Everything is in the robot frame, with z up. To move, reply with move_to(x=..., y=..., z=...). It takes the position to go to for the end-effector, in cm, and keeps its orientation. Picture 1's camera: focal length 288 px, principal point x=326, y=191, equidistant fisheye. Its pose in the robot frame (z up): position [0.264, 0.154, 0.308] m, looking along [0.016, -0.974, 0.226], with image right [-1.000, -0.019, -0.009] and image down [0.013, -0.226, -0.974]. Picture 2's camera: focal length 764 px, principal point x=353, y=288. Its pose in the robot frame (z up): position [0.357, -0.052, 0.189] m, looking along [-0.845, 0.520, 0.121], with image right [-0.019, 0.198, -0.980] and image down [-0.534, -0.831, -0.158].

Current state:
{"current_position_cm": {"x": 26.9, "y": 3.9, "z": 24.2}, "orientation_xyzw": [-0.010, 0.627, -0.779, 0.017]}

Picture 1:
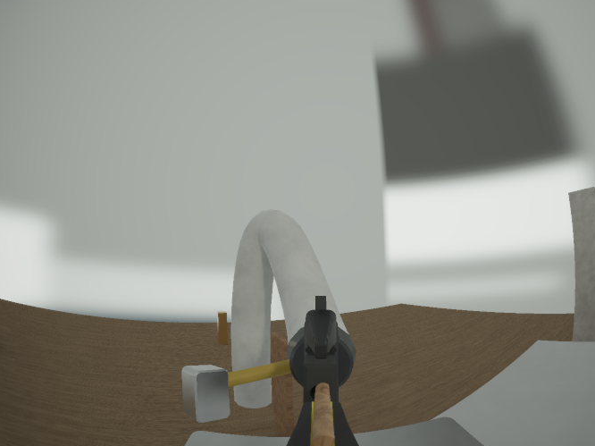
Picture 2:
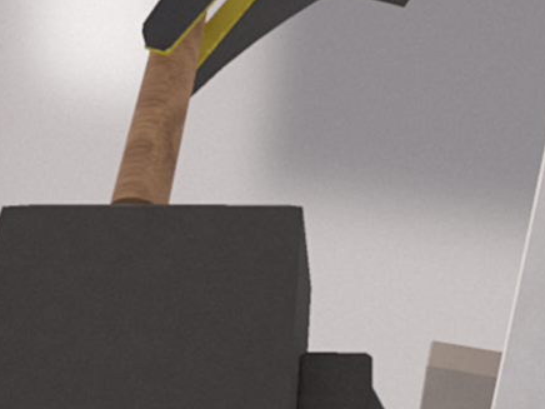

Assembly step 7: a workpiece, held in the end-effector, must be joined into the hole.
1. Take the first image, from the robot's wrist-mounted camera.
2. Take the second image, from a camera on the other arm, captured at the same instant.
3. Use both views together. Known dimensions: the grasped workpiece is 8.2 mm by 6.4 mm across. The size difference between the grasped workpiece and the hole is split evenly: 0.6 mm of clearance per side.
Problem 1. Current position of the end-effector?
{"x": 26.9, "y": 3.9, "z": 24.2}

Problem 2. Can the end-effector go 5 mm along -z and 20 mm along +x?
move_to(x=28.9, y=3.9, z=23.7)

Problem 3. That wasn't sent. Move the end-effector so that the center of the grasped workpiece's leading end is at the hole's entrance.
move_to(x=27.1, y=3.5, z=23.8)
